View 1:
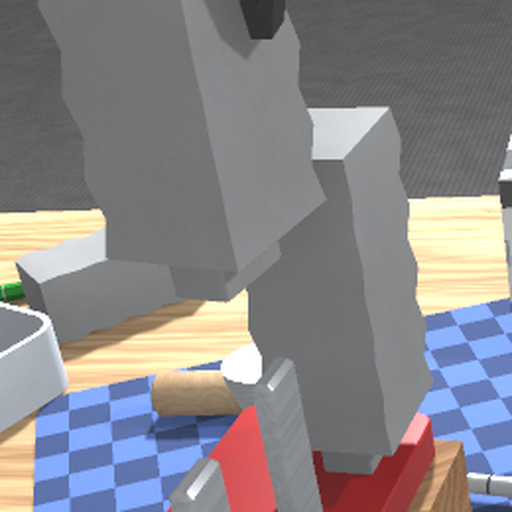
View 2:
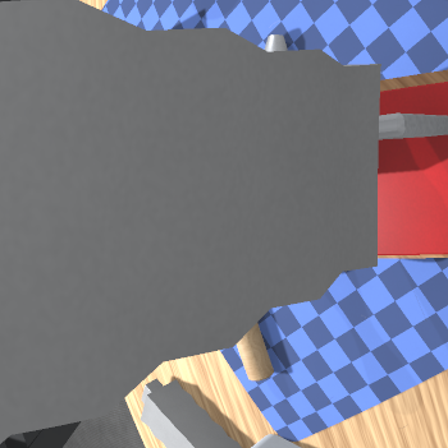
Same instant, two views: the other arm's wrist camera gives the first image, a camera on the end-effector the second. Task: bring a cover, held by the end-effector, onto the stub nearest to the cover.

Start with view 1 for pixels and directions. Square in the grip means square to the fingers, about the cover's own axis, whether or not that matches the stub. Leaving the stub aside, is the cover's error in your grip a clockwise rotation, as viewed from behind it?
Yes
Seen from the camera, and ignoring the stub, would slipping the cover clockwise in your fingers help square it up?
No
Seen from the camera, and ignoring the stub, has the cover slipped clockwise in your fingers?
Yes
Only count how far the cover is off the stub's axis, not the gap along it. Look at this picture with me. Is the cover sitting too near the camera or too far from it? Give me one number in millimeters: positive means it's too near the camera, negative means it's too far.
-2.6 mm
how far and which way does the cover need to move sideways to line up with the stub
4.2 mm right
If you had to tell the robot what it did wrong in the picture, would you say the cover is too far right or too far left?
I'd say it's too far left.
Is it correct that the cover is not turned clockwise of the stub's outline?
No
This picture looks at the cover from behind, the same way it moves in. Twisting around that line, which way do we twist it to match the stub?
Counterclockwise.
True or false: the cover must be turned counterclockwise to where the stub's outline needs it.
True
